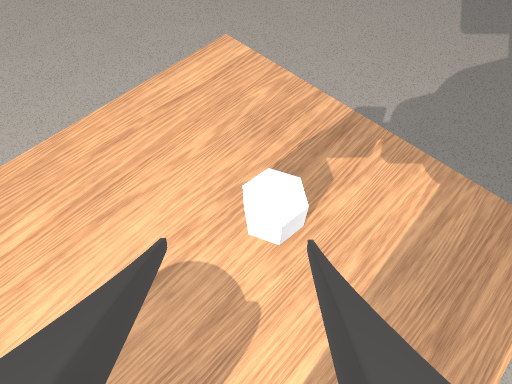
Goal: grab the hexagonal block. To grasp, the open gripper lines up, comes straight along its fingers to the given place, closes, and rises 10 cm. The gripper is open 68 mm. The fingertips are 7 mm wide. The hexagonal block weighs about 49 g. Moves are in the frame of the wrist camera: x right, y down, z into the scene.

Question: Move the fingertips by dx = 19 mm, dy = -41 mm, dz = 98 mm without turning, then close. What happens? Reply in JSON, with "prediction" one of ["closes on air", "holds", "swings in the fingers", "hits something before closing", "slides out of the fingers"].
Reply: {"prediction": "slides out of the fingers"}

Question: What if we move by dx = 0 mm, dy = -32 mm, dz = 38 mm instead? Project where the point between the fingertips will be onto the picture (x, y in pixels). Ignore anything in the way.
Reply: (240, 179)

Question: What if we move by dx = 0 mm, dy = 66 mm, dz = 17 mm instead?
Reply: (238, 363)

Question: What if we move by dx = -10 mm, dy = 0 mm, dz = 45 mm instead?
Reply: (224, 232)

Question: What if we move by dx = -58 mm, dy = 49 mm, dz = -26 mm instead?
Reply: (89, 375)
